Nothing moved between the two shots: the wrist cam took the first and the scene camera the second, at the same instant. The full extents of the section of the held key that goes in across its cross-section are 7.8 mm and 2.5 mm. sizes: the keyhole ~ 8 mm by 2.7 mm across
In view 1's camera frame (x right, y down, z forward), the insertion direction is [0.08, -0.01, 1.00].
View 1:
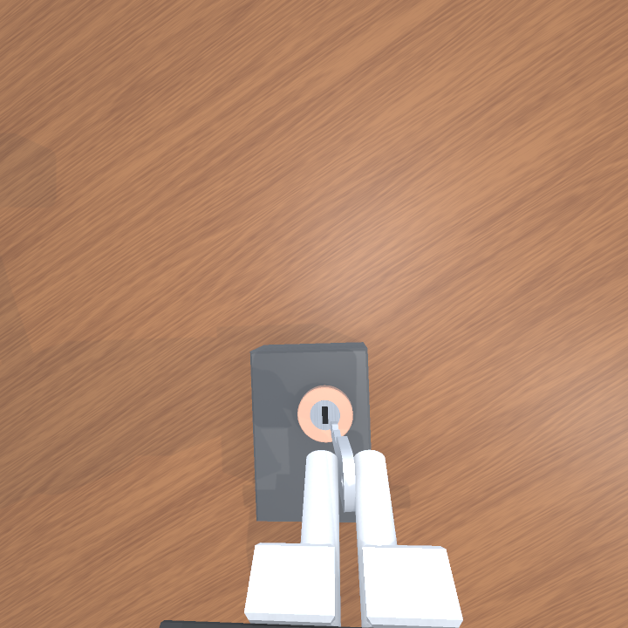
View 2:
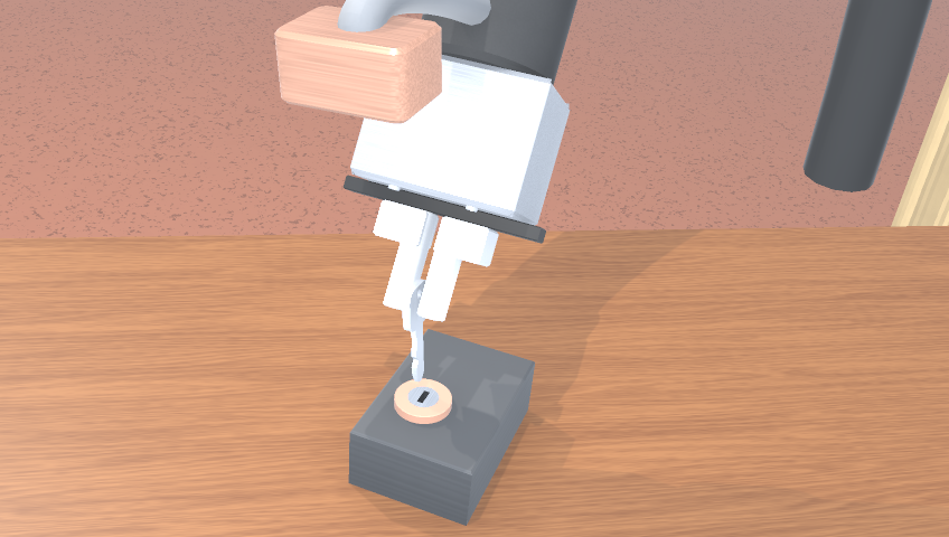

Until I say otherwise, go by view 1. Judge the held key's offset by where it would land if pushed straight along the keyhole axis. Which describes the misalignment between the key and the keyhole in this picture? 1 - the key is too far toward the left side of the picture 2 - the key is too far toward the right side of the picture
2

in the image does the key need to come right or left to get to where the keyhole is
left

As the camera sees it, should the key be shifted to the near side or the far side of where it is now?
the near side

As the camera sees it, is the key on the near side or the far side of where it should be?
the far side

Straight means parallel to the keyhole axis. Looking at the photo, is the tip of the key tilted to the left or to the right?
To the left.

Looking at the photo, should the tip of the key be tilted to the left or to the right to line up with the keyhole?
To the right.

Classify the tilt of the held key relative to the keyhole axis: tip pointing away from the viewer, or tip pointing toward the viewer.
Toward
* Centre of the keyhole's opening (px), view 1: (325,415)
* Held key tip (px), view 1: (333,424)
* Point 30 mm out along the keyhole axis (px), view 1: (321,440)
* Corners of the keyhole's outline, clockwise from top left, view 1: (321,406), (327,406), (328,423), (322,423)
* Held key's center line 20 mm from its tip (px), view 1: (338,446)
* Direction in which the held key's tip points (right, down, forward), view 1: [-0.05, -0.09, 0.99]
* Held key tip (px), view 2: (418,380)
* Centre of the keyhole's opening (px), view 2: (423,396)
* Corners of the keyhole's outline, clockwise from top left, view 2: (424,390), (429,392), (422,403), (416,401)
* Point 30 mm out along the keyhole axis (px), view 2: (427,342)
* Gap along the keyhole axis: 7 mm
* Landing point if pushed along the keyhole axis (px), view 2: (417,391)
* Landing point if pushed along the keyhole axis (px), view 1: (333,419)
